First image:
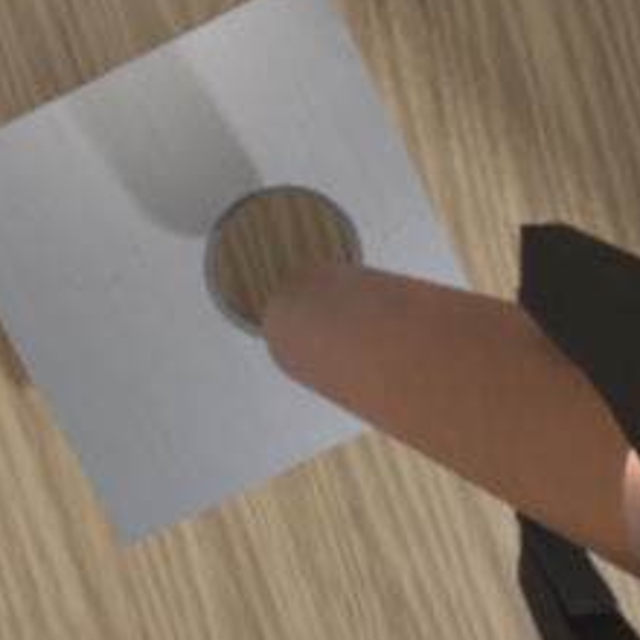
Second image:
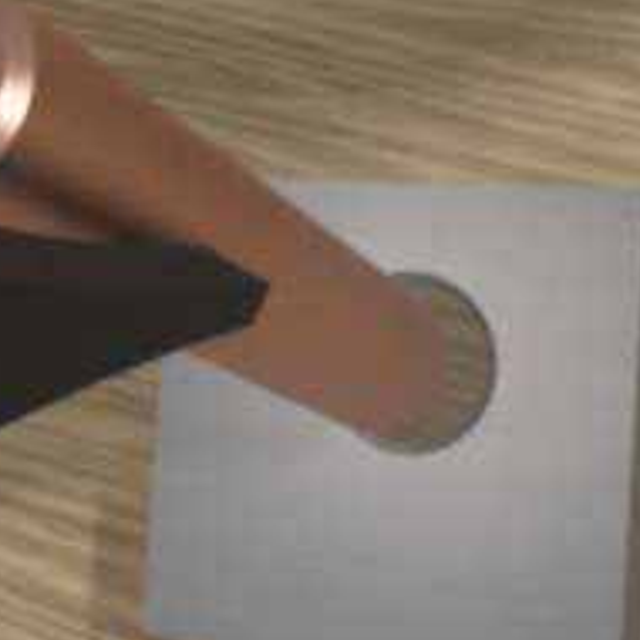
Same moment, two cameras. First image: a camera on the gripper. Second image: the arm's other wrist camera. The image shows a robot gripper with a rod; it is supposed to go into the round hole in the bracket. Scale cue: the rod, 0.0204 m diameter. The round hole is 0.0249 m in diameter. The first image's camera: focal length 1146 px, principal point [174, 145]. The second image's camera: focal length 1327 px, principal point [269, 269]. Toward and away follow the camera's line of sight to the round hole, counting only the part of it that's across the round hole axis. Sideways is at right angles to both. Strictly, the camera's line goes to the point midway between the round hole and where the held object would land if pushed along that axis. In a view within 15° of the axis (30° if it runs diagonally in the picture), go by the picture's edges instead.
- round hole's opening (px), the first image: [283, 264]
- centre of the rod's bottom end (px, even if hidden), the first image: [322, 322]
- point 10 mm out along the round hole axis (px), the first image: [292, 279]
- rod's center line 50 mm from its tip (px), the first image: [478, 384]
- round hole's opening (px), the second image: [407, 363]
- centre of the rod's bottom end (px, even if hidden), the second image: [379, 360]
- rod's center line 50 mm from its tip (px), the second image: [195, 251]
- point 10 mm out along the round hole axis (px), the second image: [384, 363]
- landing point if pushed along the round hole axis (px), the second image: [434, 359]
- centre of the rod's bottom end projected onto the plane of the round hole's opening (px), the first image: [299, 283]
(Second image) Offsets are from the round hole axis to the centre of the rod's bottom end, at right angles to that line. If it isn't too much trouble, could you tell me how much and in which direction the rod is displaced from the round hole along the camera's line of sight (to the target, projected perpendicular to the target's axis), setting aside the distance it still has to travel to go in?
4 mm toward the camera
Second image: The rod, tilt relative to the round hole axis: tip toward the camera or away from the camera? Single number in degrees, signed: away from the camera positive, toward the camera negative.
-1
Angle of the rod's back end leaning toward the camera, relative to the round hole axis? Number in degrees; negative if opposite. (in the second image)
-1
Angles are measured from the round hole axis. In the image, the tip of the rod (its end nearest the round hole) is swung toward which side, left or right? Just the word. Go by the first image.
left
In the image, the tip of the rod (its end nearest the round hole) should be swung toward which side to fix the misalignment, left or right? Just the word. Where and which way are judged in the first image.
right
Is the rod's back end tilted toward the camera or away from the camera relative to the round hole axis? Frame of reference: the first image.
toward
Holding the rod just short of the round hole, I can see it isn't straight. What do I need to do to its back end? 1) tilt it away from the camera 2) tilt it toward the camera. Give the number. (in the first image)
1
